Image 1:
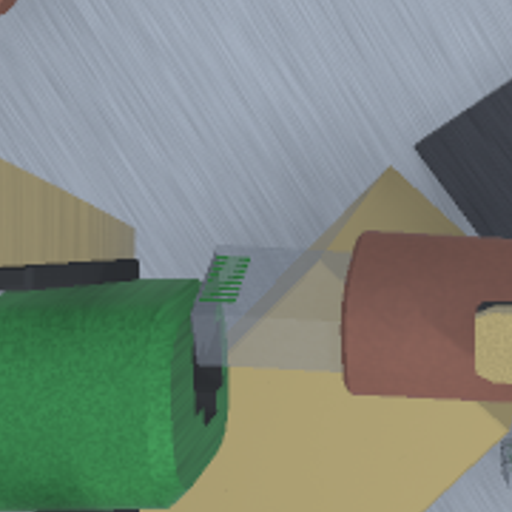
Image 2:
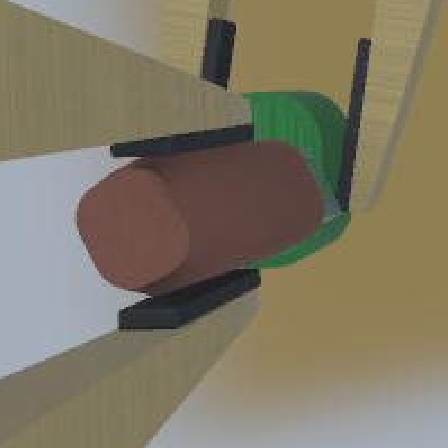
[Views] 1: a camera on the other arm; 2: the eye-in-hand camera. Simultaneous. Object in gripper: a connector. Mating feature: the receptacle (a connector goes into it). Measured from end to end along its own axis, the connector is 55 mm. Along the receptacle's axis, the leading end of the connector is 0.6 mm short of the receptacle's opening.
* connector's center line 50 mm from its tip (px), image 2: (151, 224)

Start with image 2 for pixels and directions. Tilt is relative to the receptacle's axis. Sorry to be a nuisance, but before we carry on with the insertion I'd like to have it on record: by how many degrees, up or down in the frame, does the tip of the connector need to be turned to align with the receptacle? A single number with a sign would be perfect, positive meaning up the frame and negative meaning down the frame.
+2°

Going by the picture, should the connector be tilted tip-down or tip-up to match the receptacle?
tip-up

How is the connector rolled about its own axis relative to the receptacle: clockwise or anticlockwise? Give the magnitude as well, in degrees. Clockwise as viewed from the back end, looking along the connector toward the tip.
anticlockwise, 26°

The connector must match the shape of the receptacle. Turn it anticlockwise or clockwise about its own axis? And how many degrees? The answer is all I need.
clockwise, 26°
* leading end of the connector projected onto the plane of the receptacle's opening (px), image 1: (200, 303)
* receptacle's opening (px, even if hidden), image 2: (264, 200)
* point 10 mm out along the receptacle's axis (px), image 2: (242, 208)
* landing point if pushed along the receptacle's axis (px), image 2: (309, 188)
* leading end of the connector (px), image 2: (308, 189)
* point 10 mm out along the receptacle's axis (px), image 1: (304, 364)
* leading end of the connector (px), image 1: (206, 303)

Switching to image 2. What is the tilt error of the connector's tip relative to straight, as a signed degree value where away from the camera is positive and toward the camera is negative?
-3°

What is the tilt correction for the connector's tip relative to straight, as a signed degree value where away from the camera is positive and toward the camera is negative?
+3°
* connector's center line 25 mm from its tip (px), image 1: (450, 317)
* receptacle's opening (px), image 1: (208, 366)

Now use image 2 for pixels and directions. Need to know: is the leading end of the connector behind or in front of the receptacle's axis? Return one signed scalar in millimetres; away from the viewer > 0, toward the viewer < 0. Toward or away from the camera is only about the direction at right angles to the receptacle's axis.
-7.2

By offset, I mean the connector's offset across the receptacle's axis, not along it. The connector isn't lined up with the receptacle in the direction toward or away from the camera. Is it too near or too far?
Too near

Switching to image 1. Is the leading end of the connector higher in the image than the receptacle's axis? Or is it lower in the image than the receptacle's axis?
higher

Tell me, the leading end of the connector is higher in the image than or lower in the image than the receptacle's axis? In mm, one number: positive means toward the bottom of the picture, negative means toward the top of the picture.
-6.5
